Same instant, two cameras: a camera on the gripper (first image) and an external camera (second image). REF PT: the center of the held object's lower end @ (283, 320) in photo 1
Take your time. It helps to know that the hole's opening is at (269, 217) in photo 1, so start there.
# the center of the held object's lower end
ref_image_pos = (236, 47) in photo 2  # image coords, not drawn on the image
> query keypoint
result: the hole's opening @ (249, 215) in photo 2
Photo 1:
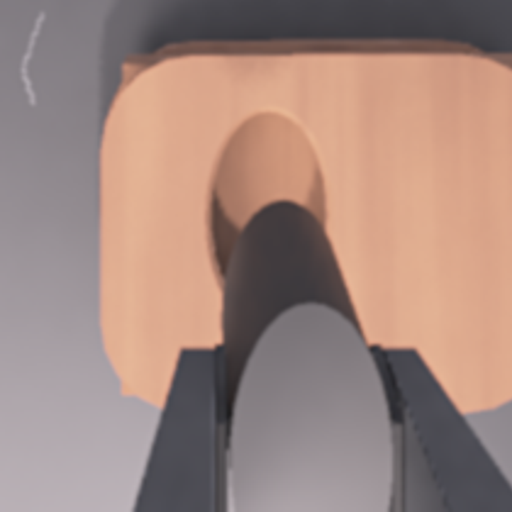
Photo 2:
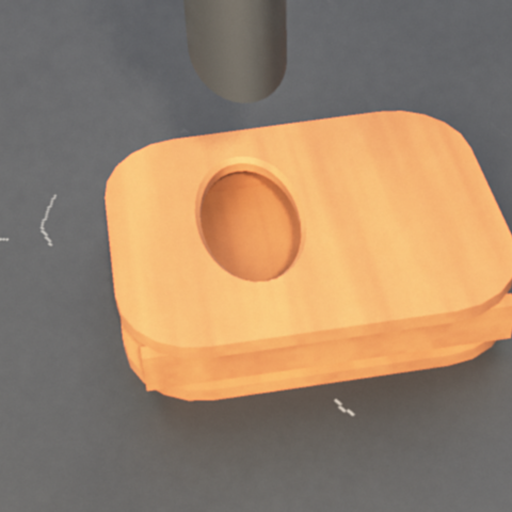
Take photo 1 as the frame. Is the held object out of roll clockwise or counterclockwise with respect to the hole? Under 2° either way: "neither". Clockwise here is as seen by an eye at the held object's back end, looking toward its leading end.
neither
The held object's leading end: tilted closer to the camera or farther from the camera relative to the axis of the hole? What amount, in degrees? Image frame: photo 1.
0°
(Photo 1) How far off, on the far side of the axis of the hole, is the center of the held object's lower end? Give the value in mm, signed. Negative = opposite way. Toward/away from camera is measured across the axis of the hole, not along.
+0.8
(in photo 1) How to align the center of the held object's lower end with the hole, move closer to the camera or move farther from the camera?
Closer
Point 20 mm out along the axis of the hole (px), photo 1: (278, 257)
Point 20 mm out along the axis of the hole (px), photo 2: (245, 139)
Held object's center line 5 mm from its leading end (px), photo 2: (235, 23)
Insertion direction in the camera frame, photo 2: [0.06, 0.70, 0.71]
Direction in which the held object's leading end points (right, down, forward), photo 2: [0.06, 0.70, 0.71]
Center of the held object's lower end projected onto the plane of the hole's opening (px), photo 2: (246, 219)
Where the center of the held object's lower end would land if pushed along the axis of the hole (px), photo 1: (264, 223)
